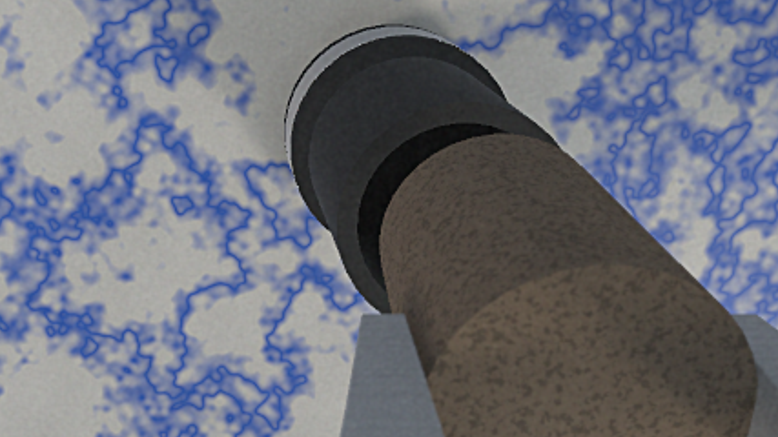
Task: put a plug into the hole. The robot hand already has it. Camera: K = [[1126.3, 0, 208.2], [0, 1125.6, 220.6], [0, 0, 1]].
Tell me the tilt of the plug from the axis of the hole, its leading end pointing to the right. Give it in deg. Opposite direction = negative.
1
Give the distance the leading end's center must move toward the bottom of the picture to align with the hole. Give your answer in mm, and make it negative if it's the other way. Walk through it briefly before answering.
Leading end at [491, 239], hole at [458, 222]
Gap along the axis ≈ 26.7 mm
Pushed straight in, it lands at [447, 185]
Its miss has a component of 37.4 px toward the top of the picture
Scale that way ≈ 6.15 px/mm
Offset = 37.4 / 6.15 = 6.1 mm
Answer: 6.1
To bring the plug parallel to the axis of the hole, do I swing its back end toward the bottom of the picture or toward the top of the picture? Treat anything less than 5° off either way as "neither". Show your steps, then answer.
Leading end at [491, 239]
30 mm back along its center line: [554, 356]
If it were straight, that would be at [563, 327]
The difference has a component of 29.7 px toward the bottom of the picture
At about 8.58 px/mm, that's 29.7 / 8.58 = 3.5 mm
Its back end leans asin(3.5 / 30) = 7° that way, so its leading end points toward the top of the picture
Answer: up
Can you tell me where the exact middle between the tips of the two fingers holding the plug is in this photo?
[549, 346]
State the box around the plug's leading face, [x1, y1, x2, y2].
[380, 135, 604, 335]
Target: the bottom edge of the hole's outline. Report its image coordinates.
[452, 316]
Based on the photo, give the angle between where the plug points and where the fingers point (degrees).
0°
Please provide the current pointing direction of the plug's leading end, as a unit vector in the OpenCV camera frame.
[0.00, -0.41, 0.91]
